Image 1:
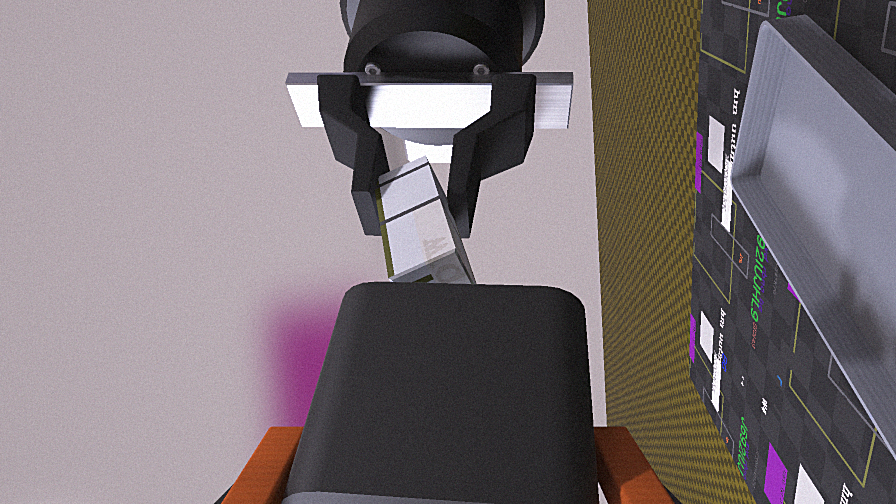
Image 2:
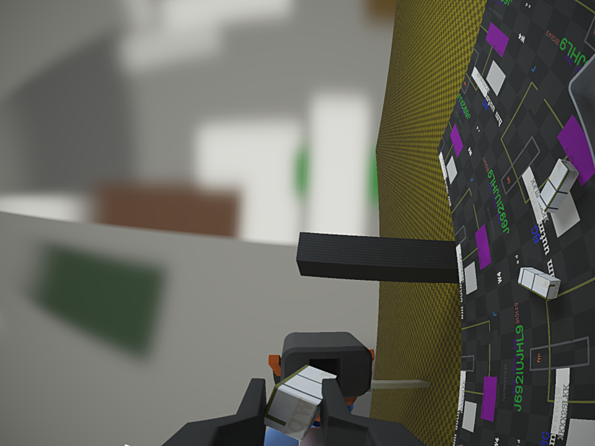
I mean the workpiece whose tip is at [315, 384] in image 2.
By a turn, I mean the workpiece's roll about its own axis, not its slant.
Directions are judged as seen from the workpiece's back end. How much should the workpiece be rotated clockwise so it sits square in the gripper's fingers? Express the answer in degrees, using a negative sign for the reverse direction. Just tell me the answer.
-20
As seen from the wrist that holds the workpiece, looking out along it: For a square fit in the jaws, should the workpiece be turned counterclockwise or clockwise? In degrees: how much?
counterclockwise, 20°
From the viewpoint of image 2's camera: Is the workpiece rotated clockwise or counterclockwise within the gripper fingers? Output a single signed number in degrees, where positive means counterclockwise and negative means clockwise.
-20
